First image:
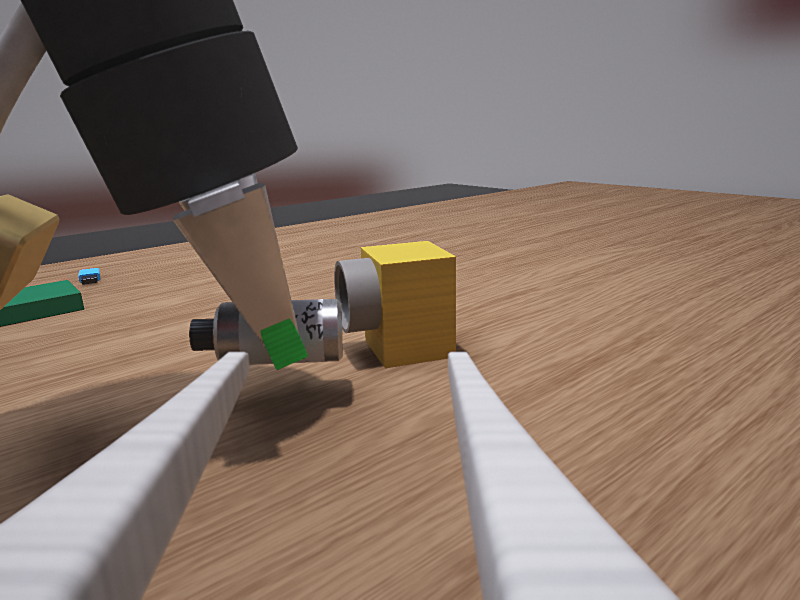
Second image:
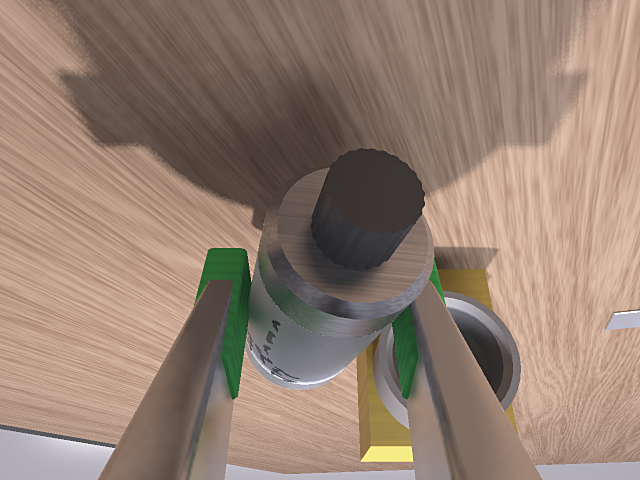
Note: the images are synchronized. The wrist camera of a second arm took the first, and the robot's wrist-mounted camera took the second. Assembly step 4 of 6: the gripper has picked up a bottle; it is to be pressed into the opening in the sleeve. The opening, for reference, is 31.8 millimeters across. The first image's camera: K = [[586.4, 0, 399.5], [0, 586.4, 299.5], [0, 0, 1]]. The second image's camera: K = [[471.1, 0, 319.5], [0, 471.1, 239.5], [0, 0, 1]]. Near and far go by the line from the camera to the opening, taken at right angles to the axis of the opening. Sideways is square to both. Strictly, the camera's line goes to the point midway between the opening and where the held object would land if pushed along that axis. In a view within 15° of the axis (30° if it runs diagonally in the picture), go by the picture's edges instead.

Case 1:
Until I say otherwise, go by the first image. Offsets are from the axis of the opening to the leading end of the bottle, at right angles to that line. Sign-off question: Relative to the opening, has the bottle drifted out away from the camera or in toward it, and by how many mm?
In toward the camera, 39.5 mm
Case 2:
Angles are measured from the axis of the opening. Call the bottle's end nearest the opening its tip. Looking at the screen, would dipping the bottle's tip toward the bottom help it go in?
No
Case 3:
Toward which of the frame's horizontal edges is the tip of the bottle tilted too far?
Toward the bottom edge
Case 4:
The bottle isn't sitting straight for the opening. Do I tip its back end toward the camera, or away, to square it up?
Toward
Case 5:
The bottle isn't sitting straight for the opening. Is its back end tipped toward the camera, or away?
Away
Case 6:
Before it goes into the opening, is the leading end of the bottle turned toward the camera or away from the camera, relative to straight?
toward
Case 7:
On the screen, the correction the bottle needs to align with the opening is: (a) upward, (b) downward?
(a) upward
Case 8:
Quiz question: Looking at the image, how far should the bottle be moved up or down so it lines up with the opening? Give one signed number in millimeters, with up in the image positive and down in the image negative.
+16.7 mm
